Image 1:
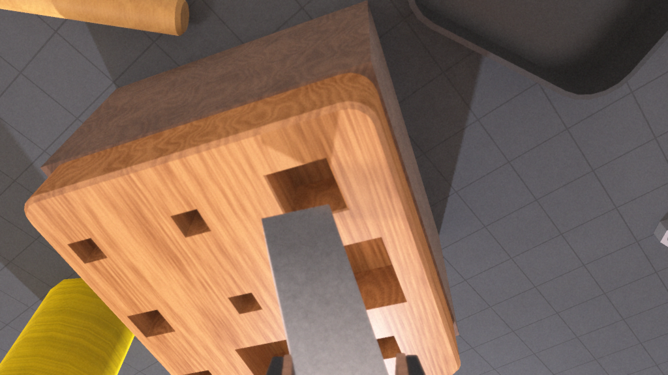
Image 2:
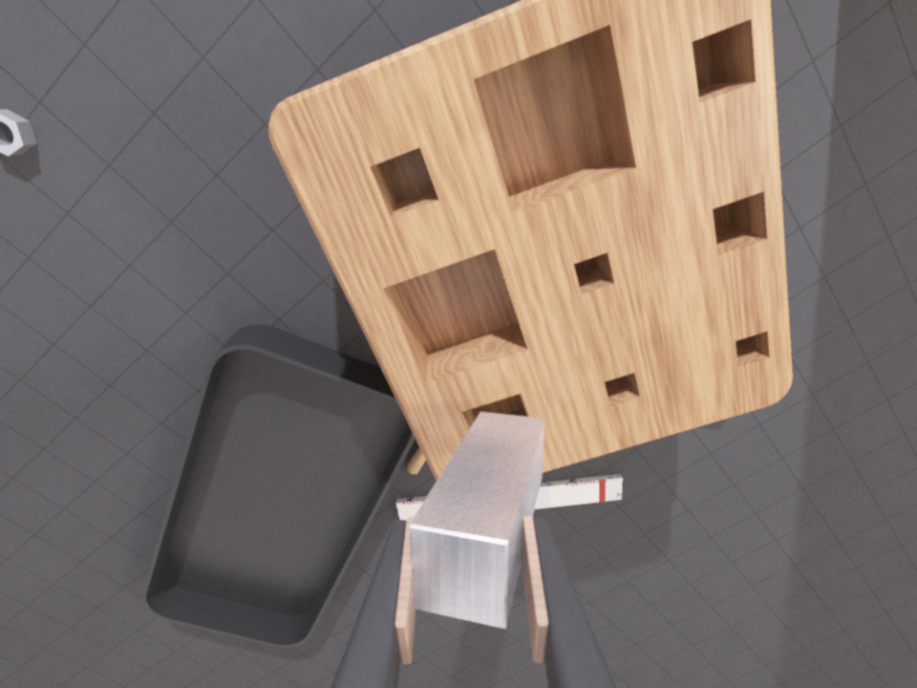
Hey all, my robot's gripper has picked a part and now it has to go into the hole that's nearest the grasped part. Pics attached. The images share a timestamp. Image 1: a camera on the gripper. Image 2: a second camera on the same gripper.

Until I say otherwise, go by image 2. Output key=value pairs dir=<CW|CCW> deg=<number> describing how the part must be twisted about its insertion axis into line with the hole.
dir=CCW deg=18
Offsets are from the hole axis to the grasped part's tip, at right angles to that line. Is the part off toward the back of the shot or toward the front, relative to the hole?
Toward the front
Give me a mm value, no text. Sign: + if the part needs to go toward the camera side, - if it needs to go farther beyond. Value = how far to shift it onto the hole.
-4
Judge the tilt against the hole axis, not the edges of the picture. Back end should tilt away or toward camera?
away
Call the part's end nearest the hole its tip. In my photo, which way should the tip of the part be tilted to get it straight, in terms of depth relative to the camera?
Toward the camera
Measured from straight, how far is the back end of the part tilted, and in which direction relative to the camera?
15°, toward the camera
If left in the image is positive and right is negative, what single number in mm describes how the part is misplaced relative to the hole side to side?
-3 mm
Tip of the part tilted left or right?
Right
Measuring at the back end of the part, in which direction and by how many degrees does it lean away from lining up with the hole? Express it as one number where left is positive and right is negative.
+15°
